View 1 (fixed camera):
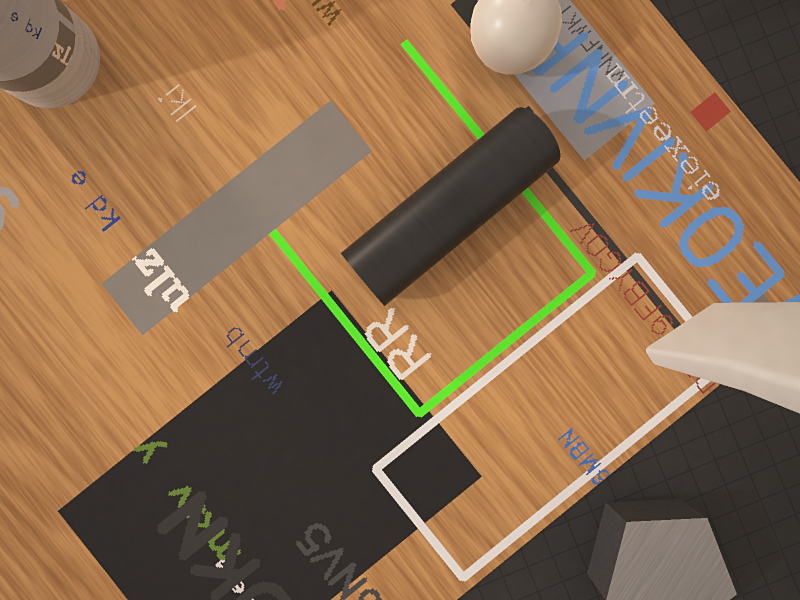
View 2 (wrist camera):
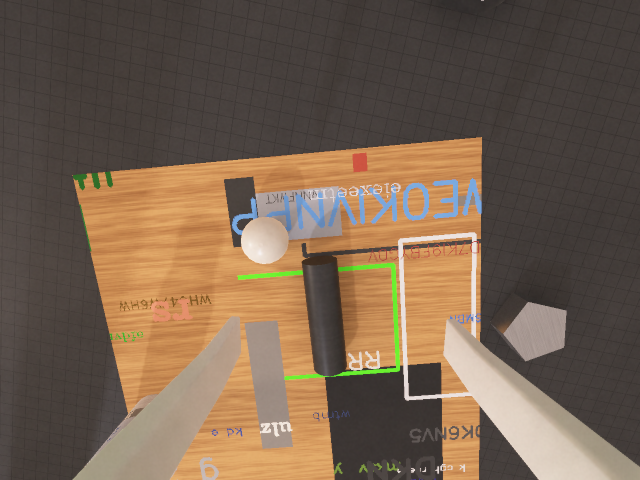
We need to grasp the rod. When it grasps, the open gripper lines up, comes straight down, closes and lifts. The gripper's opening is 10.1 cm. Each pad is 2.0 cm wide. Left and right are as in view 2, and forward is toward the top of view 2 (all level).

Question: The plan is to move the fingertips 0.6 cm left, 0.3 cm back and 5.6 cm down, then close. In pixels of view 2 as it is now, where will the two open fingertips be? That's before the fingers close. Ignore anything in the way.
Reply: (252, 299) and (403, 300)

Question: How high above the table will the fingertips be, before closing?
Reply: 1.9 cm

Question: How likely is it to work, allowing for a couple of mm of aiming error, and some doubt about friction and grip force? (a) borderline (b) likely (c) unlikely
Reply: c
